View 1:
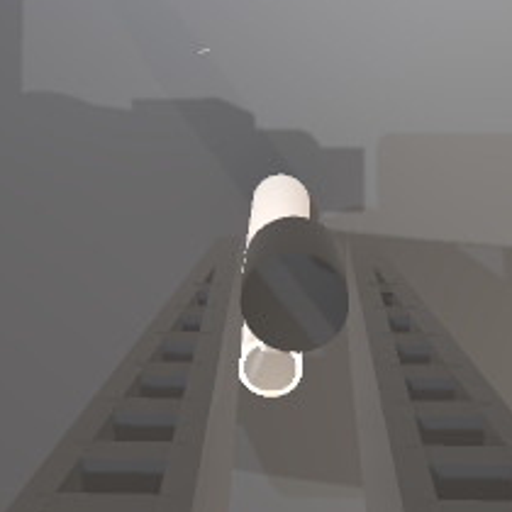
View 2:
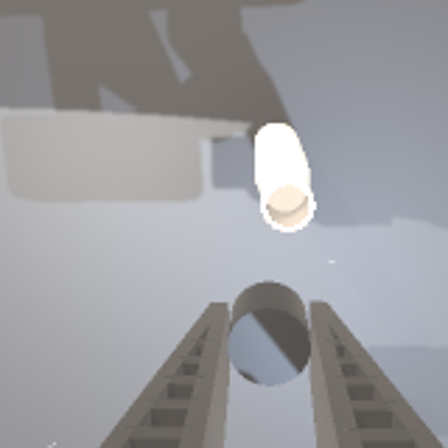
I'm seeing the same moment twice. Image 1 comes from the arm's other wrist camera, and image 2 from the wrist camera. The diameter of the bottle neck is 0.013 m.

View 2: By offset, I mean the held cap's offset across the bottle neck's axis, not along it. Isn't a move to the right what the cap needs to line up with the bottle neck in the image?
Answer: Yes
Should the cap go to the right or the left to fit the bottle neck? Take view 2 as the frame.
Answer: It should go to the right.
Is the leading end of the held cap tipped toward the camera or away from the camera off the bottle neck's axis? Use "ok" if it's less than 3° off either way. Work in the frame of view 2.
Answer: ok
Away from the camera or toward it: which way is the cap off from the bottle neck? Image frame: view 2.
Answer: away
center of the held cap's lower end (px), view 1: (294, 262)
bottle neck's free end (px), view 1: (269, 367)
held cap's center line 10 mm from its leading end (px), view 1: (294, 283)
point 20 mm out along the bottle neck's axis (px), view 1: (266, 421)
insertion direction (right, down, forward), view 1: [0.09, -0.24, 0.97]
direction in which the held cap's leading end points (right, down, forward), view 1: [0.08, -0.23, 0.97]
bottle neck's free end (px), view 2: (288, 206)
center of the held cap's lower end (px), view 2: (268, 317)
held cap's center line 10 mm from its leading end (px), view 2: (268, 333)
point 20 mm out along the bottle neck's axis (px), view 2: (291, 226)
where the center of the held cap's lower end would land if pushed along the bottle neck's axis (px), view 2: (268, 305)
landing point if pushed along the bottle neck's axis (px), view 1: (294, 246)
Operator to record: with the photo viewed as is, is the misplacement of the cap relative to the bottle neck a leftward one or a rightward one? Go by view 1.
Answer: Rightward
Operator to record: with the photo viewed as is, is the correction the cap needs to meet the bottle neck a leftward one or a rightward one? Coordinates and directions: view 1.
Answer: Leftward
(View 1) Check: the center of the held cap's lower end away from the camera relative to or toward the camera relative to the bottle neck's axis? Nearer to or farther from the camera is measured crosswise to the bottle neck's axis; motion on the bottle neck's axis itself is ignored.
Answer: toward
